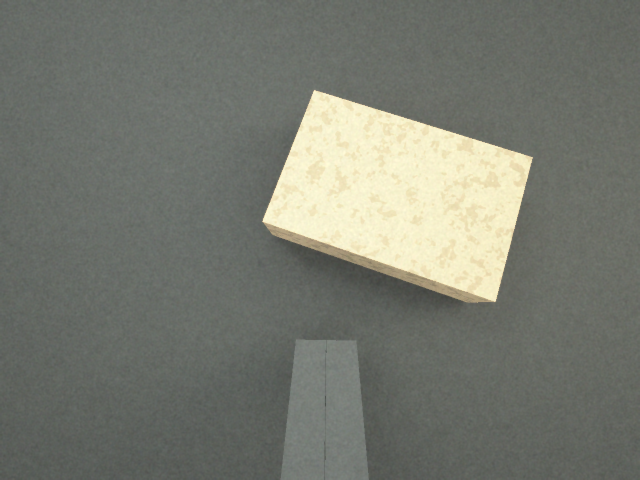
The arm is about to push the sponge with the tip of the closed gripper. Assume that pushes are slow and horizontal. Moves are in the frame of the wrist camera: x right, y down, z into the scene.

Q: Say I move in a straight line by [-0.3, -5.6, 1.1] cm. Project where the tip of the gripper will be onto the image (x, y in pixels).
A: [319, 213]

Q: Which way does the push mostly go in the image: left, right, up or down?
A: up

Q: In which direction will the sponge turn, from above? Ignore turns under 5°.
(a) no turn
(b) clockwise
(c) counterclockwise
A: b
